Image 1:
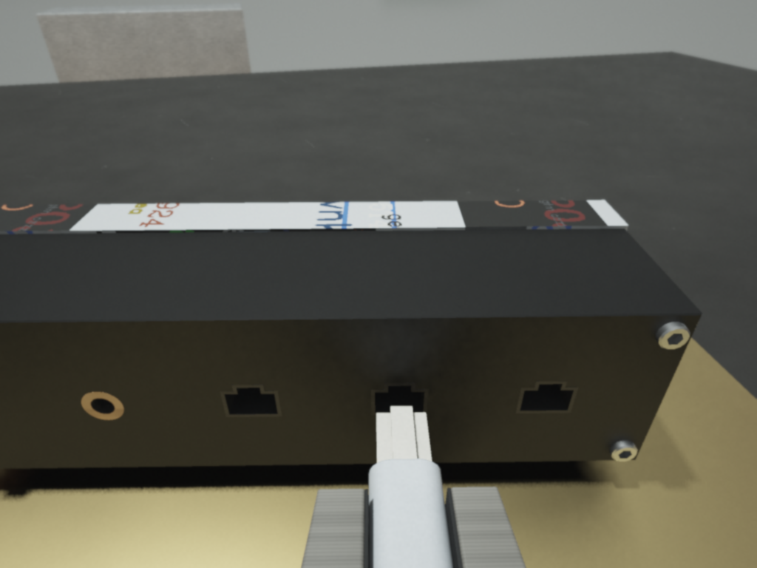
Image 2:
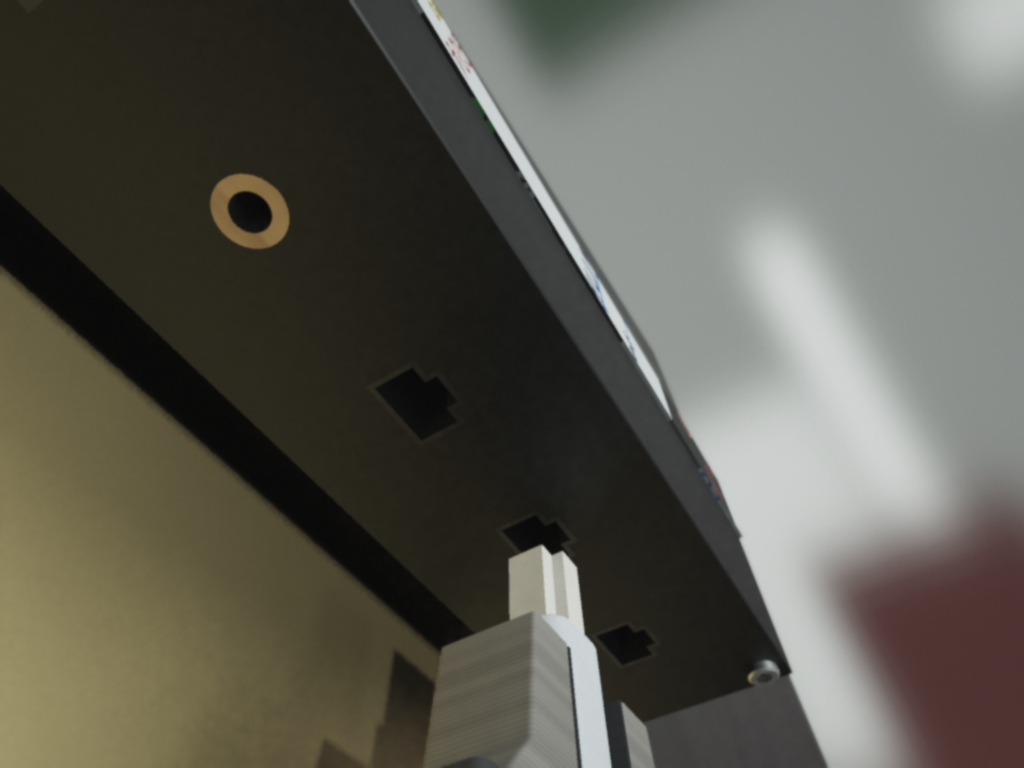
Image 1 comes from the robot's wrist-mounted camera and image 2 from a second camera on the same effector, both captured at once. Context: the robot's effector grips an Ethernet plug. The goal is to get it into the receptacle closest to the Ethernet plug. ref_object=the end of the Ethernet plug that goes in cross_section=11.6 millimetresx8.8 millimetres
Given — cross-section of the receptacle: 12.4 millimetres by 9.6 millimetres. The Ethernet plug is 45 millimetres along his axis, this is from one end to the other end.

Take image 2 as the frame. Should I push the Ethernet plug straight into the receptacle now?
No. Move the Ethernet plug 0.9 mm left. Then guide it straight in.
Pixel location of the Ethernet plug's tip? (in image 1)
[400, 421]
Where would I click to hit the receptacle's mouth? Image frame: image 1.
[399, 402]
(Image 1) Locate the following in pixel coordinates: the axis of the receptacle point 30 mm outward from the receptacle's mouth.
[406, 514]
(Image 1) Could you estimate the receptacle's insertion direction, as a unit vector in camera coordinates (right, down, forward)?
[-0.01, -0.56, 0.83]
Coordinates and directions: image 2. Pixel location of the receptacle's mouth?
[535, 542]
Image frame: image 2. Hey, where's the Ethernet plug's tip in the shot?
[542, 569]
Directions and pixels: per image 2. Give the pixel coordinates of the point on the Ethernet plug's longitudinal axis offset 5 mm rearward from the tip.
[543, 592]
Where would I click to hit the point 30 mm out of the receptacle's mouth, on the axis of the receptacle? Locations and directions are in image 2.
[544, 694]
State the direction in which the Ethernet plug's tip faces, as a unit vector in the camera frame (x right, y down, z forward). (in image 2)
[-0.01, -0.56, 0.83]
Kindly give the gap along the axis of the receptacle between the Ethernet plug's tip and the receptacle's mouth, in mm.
7.0
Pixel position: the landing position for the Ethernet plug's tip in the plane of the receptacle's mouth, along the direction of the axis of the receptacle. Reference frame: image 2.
[540, 540]
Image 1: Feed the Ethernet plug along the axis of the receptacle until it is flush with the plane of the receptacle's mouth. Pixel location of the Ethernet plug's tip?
[399, 399]
